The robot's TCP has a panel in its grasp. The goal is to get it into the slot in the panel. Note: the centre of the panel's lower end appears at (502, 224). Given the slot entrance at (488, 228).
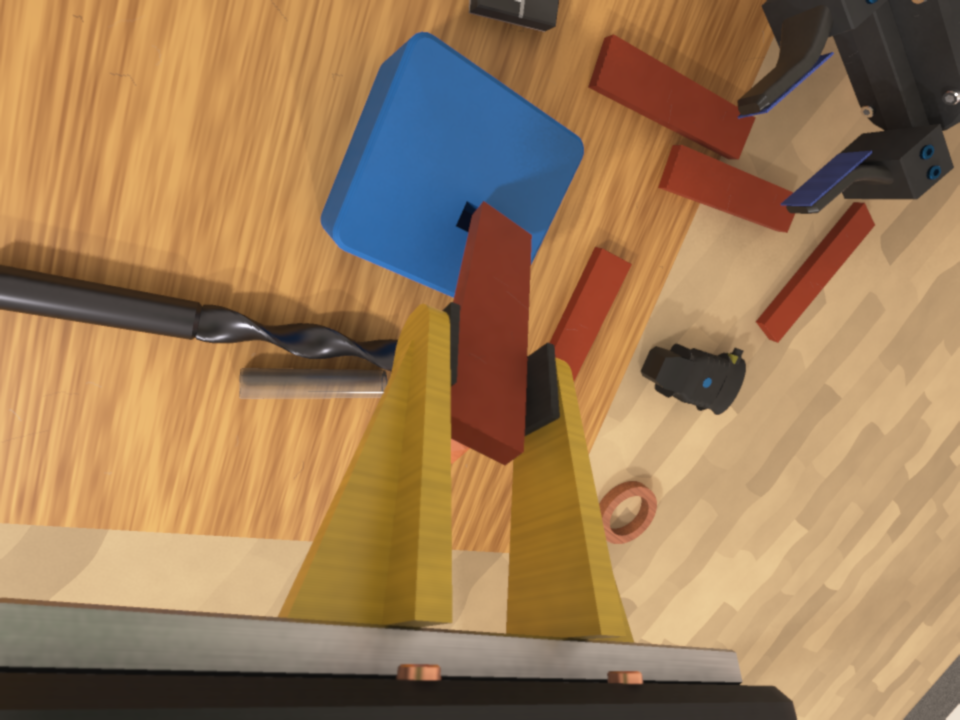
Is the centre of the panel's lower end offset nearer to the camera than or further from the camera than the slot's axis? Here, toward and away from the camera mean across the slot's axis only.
Further
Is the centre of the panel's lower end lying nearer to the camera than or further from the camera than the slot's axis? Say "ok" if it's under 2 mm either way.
ok
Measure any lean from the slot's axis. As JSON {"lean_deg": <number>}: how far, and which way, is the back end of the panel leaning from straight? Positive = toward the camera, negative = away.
{"lean_deg": 20.1}
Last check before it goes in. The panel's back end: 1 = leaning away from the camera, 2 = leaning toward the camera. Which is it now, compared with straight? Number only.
2
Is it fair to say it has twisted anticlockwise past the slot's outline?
No
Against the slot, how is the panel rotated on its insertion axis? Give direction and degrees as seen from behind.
Clockwise 4.5°
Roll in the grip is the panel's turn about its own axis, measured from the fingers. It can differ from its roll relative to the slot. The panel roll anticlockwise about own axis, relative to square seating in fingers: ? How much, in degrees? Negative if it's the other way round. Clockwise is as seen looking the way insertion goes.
-1.1
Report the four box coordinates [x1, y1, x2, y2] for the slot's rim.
[455, 200, 520, 253]
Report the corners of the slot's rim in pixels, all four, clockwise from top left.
(466, 200), (520, 229), (509, 253), (455, 226)
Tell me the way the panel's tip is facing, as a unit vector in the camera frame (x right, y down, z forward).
[0.09, -0.68, 0.73]
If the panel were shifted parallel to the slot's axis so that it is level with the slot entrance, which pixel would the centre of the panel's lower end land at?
(495, 223)
